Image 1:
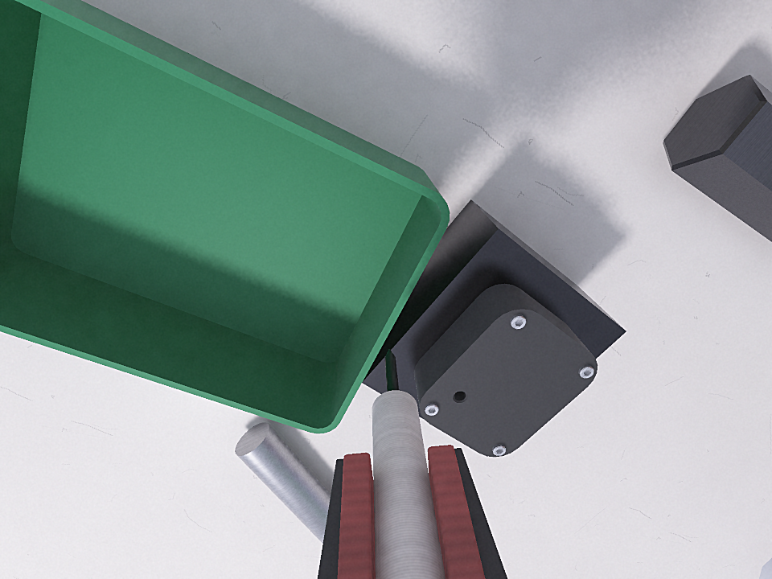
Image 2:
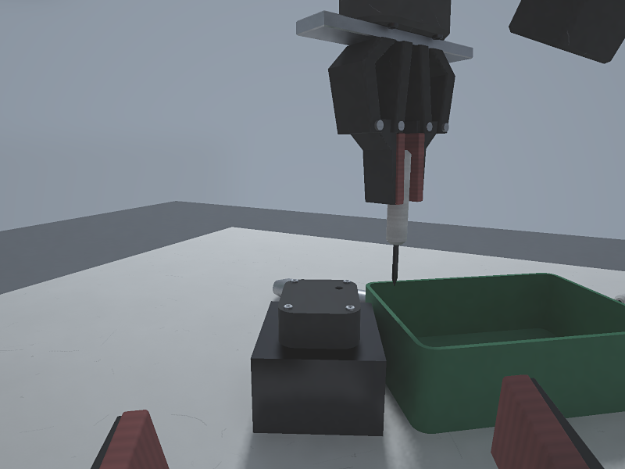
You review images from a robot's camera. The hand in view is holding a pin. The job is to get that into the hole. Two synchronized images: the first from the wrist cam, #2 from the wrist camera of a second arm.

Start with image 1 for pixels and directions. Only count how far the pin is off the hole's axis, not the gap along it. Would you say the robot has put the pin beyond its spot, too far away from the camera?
No
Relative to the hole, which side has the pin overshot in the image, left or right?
Left
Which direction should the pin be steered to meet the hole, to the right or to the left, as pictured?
It should be steered to the right.
